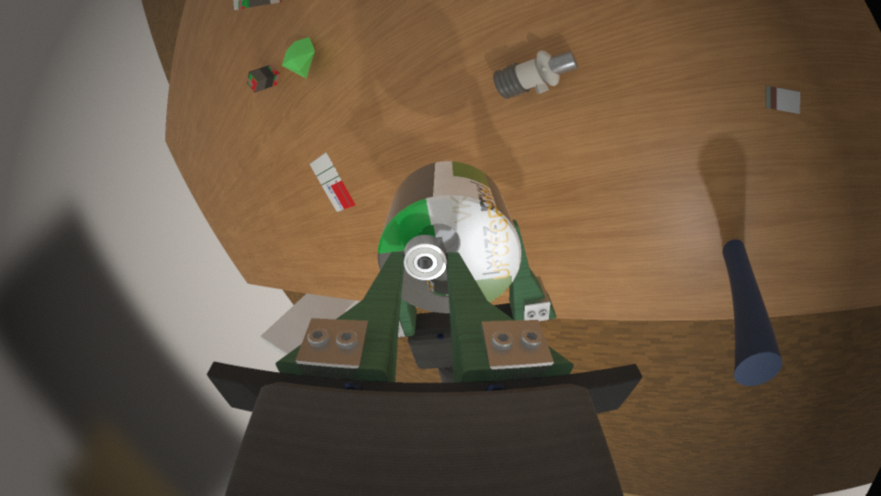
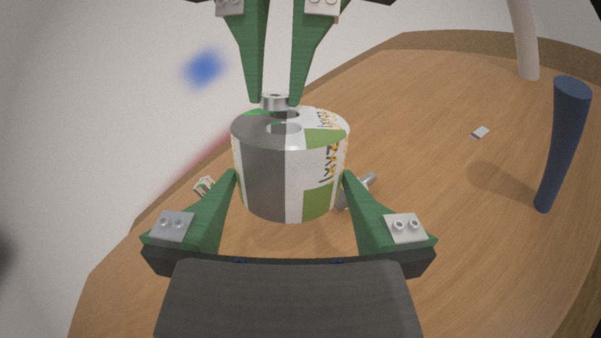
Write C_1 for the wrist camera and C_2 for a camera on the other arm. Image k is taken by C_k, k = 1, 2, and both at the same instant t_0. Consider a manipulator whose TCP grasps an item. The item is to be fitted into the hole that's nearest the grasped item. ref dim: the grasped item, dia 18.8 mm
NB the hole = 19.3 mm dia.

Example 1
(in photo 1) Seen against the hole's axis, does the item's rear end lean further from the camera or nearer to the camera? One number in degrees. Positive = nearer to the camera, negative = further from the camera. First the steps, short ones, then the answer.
If it were straight, the item would be seen about 35° from end-on
It's seen about 32° from end-on
Its rear end leans 35 - 32 = 3° nearer to the camera, so its leading end points further from the camera
Final answer: 3
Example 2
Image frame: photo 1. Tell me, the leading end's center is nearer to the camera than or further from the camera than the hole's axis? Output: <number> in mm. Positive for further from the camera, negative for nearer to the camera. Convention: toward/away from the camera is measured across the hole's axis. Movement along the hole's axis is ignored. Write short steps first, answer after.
Photo 1: leading end at (425, 253), hole at (438, 243)
Photo 2: leading end at (274, 107), hole at (284, 113)
Let g be the gap along the axis, d the offset away from photo 1's camera, and s the offset to the right in photo 1
s ≈ -5.6 mm
In photo 1 it looks 4.7 mm out along the axis: 0.54 g + 0.84 d + 0.03 s = 4.7
In photo 2 it looks 4.1 mm out along the axis: 0.95 g - 0.3 d - 0.08 s = 4.1
Solving: g = 4.7 mm, d = 2.8 mm
Final answer: 2.8
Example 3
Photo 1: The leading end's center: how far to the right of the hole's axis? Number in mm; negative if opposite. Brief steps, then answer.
Leading end at (425, 253), hole at (438, 243)
Gap along the axis ≈ 4.7 mm
Pushed straight in, it lands at (425, 247)
Its miss has a component of 12.3 px to the left
Scale that way ≈ 2.19 px/mm
Offset = 12.3 / 2.19 = 5.6 mm
Final answer: -5.6
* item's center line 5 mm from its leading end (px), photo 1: (425, 259)
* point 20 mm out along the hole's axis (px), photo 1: (437, 270)
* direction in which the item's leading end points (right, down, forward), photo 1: [-0.01, -0.52, 0.85]
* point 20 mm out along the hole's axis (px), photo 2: (284, 82)
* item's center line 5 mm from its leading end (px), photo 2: (275, 99)
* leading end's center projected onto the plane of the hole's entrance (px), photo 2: (274, 114)
